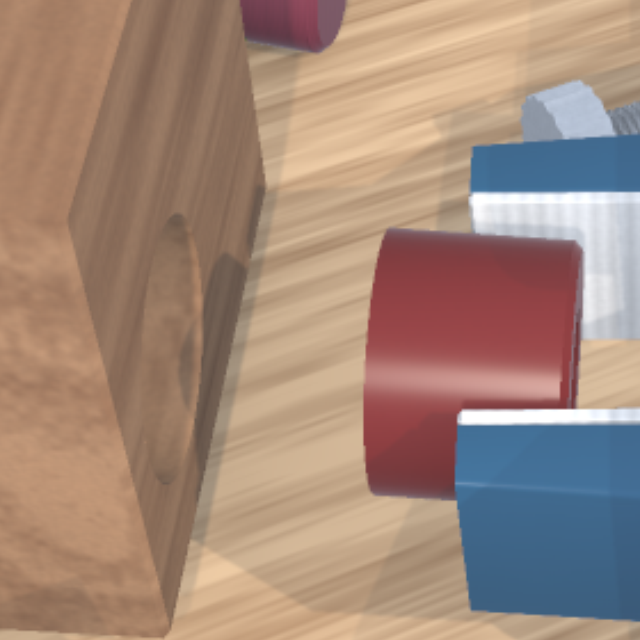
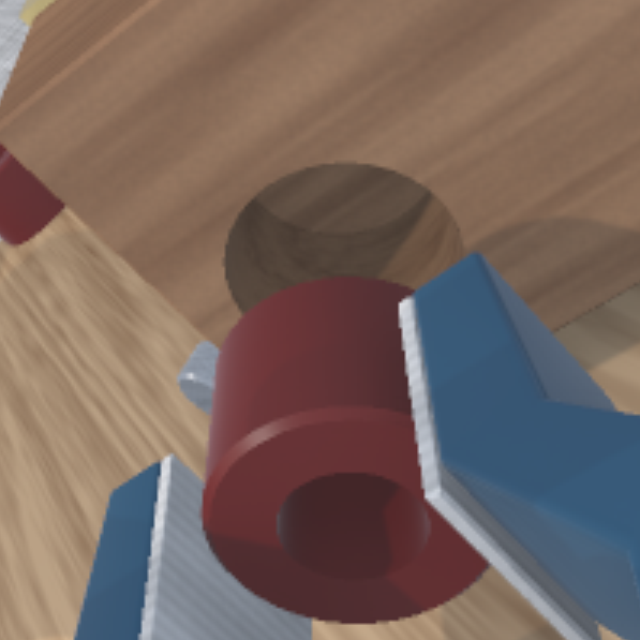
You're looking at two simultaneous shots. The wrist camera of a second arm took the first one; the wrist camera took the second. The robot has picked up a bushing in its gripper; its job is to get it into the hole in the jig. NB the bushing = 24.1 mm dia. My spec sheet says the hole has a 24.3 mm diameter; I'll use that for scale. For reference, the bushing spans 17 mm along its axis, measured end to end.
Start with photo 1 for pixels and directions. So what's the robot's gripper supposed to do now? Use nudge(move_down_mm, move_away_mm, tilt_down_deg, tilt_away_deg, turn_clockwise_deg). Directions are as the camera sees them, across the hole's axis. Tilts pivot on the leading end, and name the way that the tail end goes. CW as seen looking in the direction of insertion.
nudge(0.0, 0.0, 0, 0, 0)
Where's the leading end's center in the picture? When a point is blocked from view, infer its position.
[383, 362]
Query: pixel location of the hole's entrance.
[173, 349]
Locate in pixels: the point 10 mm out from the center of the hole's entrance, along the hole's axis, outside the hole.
[285, 356]
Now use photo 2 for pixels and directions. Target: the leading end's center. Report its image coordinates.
[348, 385]
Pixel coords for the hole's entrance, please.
[343, 265]
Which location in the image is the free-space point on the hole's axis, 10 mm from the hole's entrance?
[345, 325]
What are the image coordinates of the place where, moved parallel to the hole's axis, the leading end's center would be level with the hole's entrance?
[343, 265]
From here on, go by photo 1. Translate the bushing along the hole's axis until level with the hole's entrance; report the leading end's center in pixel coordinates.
[173, 349]
